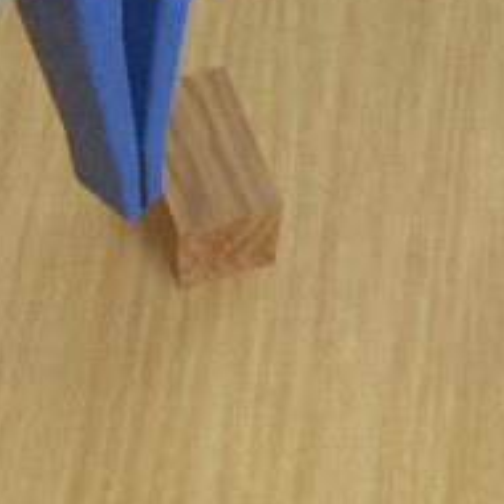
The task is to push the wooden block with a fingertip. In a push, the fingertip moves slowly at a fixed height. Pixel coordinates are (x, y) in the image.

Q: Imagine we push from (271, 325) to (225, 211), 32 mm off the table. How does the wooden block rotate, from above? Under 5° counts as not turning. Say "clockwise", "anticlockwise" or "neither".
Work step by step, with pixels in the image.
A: In the image, it goes mostly up.
The center of mass is at (201, 179). Projected to the push's height, it's at (202, 155).
The push's line passes through the center of mass.
Pushing up, through the center of mass, slides it with almost no turn.
Answer: neither
